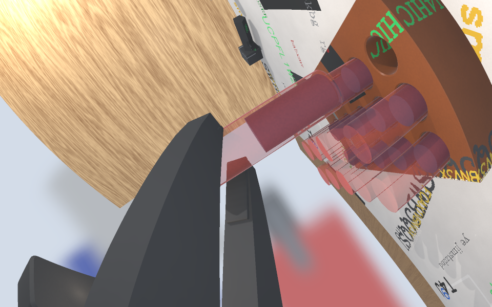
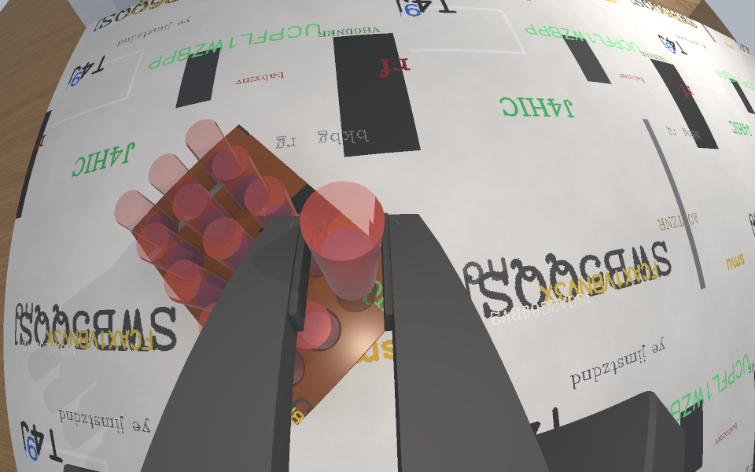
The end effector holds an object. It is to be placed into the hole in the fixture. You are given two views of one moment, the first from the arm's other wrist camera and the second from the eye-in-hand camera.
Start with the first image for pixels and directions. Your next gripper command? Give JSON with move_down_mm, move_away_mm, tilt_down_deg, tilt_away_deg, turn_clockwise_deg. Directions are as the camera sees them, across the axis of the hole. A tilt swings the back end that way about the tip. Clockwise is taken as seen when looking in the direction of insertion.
{"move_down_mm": -0.1, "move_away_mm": -0.3, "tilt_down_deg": 0, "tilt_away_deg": 0, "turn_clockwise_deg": 0}
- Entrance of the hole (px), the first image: (380,56)
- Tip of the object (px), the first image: (329,88)
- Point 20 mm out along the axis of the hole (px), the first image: (347,76)
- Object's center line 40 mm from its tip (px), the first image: (238,146)
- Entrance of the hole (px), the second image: (355,290)
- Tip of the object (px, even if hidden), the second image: (352,277)
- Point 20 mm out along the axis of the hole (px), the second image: (353,282)
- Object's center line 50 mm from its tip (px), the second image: (344,233)
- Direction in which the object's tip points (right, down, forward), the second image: [-0.04, 0.31, 0.95]
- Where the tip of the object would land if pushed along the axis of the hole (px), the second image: (354,290)
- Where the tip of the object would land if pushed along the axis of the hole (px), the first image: (380,56)
